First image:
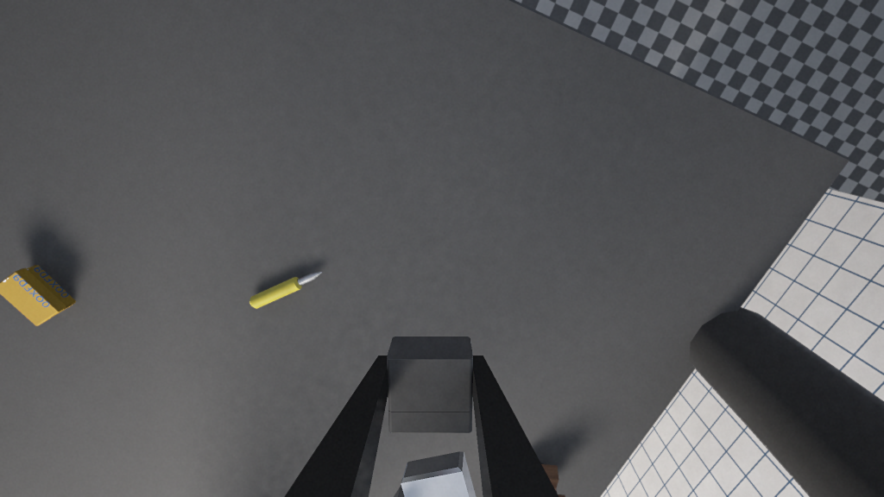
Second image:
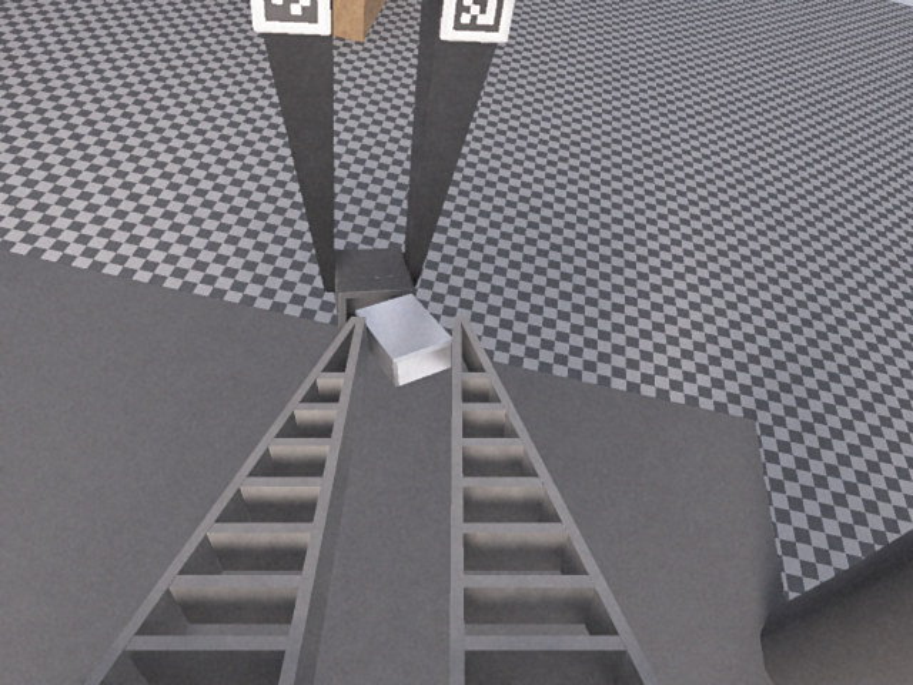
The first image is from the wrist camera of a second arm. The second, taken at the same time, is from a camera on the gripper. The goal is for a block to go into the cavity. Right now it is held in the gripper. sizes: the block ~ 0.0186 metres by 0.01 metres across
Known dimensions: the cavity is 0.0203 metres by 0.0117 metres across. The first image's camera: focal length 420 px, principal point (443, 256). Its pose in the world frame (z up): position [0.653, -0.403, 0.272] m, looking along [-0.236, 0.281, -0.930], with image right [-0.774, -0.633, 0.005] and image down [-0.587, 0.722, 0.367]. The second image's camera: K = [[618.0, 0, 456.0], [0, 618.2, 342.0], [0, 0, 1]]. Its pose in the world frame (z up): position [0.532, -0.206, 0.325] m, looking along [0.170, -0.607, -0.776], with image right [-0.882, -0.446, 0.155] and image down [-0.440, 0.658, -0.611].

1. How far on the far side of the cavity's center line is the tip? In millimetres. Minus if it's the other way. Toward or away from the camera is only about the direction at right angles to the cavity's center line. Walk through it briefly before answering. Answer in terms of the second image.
The second image: tip at (384, 313), cavity at (376, 310)
The first image: tip at (432, 464), cavity at (431, 417)
Let g be the gap along the axis, d the offset away from the second image's camera, and s the offset to the right in the second image
s ≈ 2.1 mm
In the second image it looks 1.5 mm out along the axis: 0.66 g + 0.75 d - 0.01 s = 1.5
In the first image it looks 13.1 mm out along the axis: 0.84 g - 0.53 d + 0.13 s = 13.1
Solving: g = 10.6 mm, d = -7.3 mm
=> -7.3
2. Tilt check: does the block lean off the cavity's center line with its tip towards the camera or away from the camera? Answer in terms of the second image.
Away
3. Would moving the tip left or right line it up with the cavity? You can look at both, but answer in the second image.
Left
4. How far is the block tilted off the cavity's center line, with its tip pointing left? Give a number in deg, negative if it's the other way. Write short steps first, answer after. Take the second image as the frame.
Tip at (384, 313)
20 mm back along its center line: (412, 348)
If it were straight, that would be at (394, 358)
The difference has a component of 19.2 px right
At about 3.46 px/mm, that's 19.2 / 3.46 = 5.5 mm
Its back end leans asin(5.5 / 20) = 16° that way, so its tip points left
=> 16
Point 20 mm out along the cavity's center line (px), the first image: (431, 472)
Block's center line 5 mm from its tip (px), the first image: (436, 479)
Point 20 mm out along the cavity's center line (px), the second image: (386, 351)
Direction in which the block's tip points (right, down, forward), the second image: [-0.49, -0.53, 0.69]
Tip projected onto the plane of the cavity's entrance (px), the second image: (379, 292)
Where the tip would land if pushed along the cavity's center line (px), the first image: (432, 432)
